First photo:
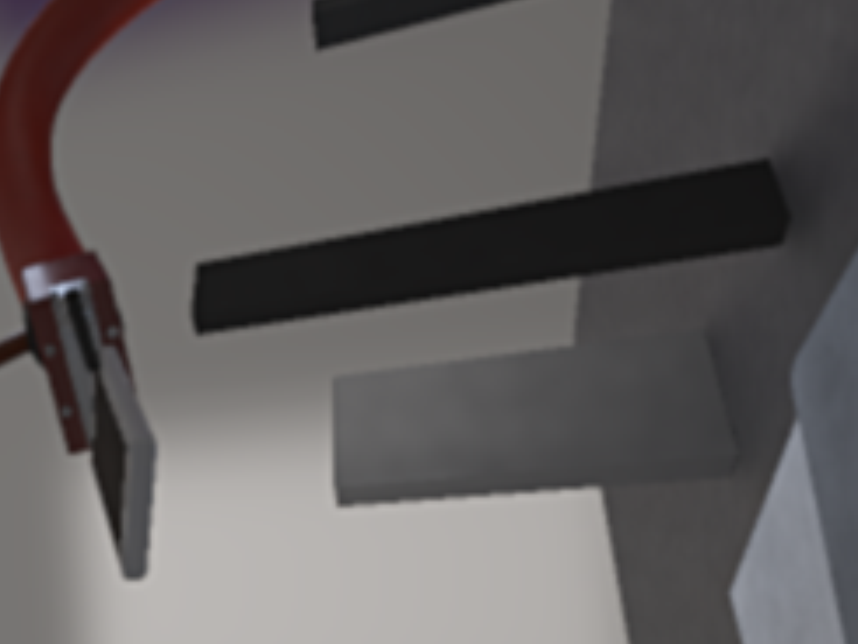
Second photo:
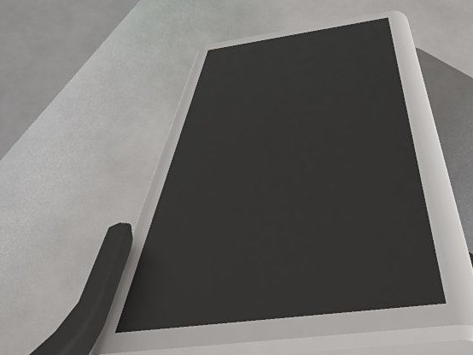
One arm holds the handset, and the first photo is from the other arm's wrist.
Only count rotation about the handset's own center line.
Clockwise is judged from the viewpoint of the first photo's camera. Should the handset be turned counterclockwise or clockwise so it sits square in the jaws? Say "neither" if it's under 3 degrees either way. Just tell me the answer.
counterclockwise

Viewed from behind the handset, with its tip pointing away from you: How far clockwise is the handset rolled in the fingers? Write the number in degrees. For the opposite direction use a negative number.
-15

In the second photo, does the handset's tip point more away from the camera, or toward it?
away
